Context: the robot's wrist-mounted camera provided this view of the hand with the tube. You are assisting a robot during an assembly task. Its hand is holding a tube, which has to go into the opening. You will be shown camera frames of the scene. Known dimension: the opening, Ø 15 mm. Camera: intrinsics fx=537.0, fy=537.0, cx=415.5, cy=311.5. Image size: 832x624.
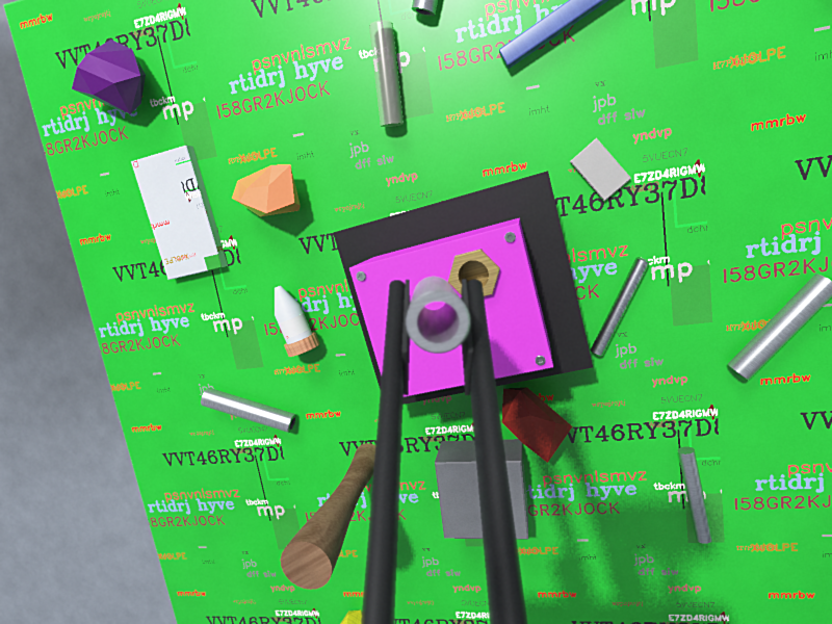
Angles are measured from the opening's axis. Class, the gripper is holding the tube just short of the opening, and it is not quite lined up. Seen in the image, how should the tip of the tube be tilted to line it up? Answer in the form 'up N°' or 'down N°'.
up 6.5°

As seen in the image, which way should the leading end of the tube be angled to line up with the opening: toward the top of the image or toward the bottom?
top

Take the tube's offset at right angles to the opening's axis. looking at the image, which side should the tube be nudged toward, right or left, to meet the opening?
right

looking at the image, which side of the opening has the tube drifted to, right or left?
left

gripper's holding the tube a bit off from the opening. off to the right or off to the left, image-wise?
to the left

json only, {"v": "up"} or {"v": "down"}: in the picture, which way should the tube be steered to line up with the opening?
{"v": "down"}

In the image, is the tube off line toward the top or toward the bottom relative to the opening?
Toward the top

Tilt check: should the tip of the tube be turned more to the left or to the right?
right

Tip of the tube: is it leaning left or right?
Left.
